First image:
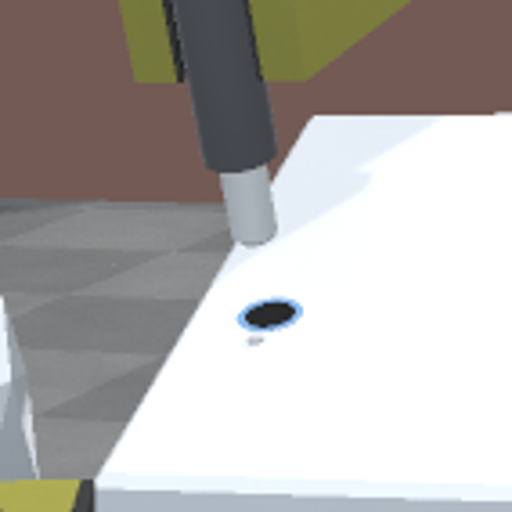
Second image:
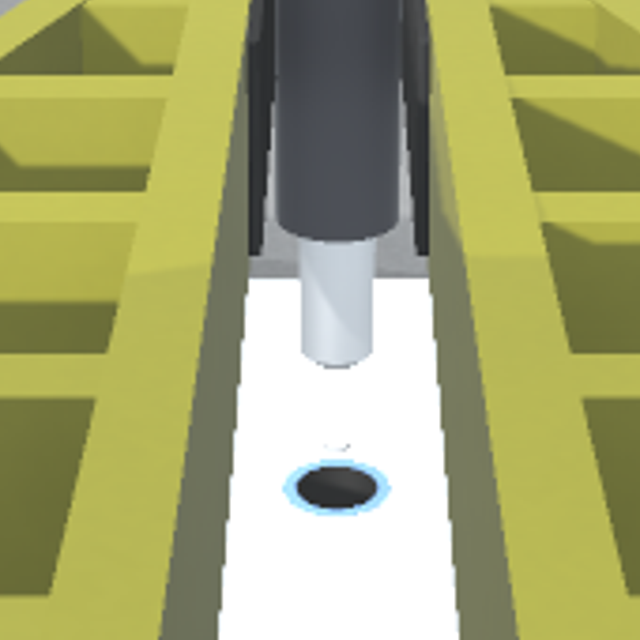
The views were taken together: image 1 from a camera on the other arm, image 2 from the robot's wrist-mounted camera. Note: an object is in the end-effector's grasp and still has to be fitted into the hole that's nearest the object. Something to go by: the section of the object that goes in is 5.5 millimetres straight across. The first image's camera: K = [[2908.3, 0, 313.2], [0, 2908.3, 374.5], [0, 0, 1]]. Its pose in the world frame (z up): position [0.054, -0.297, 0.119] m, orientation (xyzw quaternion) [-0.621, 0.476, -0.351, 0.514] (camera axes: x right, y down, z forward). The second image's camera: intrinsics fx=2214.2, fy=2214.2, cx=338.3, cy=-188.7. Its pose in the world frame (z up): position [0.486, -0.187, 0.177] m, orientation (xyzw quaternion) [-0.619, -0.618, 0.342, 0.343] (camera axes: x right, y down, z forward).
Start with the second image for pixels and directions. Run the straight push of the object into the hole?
Yes. It's lined up and straight, so push it straight in.
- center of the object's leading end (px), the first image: x=255, y=238
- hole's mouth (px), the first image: x=270, y=314
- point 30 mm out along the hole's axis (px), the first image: x=229, y=87
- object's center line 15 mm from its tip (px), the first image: x=234, y=124
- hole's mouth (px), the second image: x=336, y=487
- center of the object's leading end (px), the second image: x=336, y=356
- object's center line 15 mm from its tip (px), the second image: x=337, y=164
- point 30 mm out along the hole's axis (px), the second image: x=336, y=105
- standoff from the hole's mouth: 10.5 mm
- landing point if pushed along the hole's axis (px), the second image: x=336, y=486
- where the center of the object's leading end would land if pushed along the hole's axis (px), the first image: x=269, y=315
